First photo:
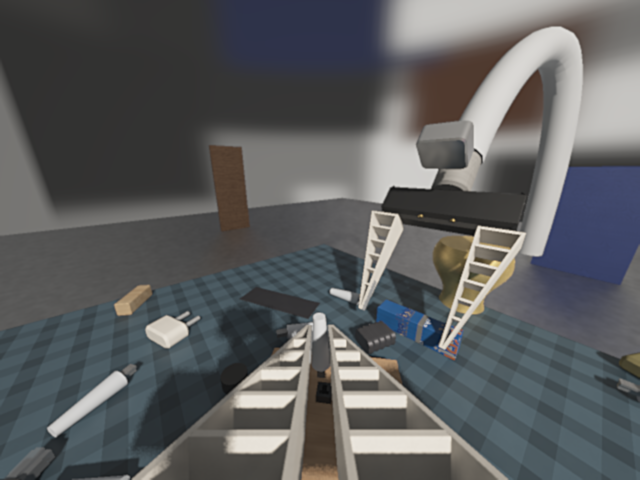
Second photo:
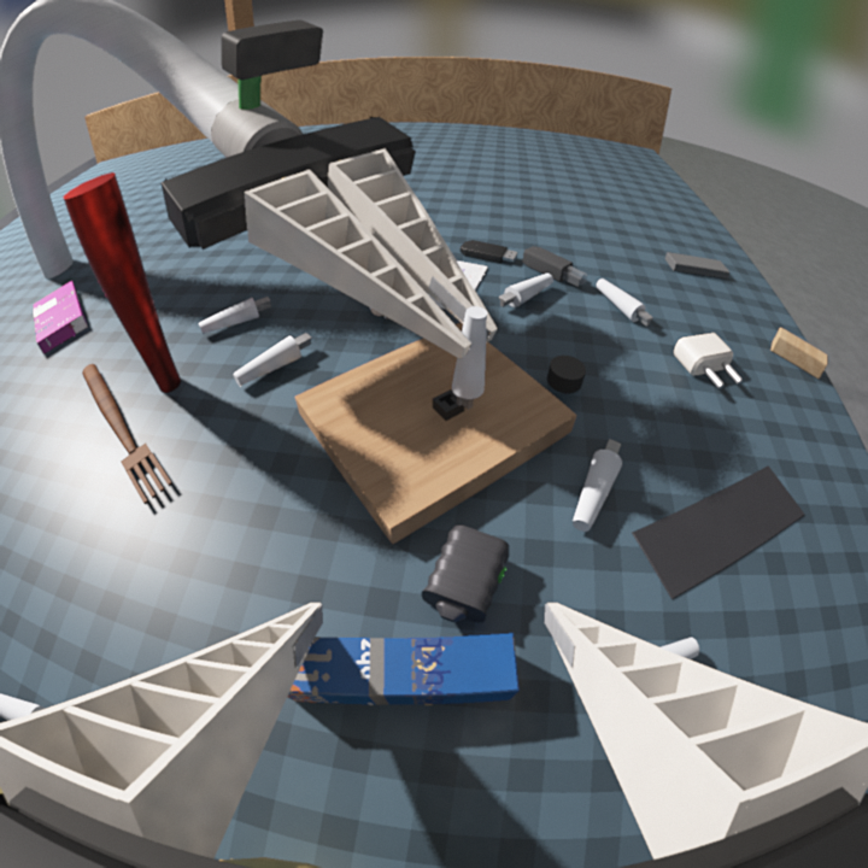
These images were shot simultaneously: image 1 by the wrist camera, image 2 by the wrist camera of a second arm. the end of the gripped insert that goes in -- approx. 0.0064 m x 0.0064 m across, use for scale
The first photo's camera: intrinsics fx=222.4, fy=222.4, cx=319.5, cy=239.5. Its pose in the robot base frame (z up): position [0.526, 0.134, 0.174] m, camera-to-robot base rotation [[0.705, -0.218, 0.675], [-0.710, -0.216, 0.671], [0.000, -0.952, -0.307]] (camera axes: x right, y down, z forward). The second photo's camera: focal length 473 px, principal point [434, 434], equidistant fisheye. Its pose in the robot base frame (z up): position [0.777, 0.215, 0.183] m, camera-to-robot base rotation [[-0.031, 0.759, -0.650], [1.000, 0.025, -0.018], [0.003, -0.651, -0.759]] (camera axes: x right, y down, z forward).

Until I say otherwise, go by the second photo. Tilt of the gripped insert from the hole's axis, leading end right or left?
left

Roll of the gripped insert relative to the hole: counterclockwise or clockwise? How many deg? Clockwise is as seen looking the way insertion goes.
Can't tell exactly from this view: somewhere between 9° clockwise and 20° counterclockwise. I'd look again from closer, or from another side.

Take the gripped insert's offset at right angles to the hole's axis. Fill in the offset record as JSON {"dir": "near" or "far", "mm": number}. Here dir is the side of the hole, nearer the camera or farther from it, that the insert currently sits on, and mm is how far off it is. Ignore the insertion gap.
{"dir": "near", "mm": 5.3}

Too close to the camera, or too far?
Too close.

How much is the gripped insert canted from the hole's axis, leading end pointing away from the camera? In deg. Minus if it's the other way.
-1

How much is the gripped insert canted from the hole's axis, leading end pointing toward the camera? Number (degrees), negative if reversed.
1
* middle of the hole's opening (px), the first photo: [324, 389]
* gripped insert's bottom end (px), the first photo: [321, 374]
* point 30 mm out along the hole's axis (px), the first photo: [324, 356]
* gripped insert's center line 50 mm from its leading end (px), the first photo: [319, 319]
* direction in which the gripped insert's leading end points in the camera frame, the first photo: [0.04, 0.95, 0.30]
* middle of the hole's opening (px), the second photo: [448, 400]
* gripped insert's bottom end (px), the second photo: [466, 405]
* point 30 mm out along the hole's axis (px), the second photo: [450, 352]
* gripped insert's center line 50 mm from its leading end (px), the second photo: [476, 317]
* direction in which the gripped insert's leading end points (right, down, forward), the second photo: [-0.04, 0.67, 0.75]
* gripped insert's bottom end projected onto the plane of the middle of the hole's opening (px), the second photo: [465, 409]
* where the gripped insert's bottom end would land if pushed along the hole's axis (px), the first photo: [321, 377]

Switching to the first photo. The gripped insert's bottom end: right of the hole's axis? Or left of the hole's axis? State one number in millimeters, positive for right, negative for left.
-2.1

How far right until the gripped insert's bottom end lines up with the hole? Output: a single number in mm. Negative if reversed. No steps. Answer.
2.1
